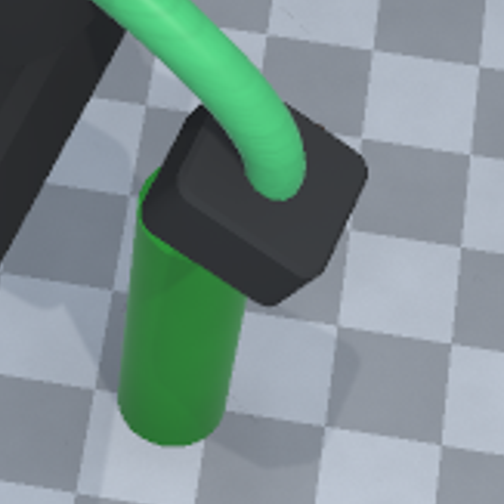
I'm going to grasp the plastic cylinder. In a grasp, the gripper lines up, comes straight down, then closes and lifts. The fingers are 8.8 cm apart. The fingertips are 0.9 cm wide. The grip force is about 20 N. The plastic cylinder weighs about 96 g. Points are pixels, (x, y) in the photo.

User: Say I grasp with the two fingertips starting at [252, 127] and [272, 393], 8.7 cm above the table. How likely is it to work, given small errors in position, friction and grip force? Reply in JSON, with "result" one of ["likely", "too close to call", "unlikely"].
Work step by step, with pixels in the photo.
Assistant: Way in: clear.
The fingers overlap it by 2.7 cm from their tips.
They only catch its edge, so the first finger pushes it aside.
Answer: {"result": "unlikely"}
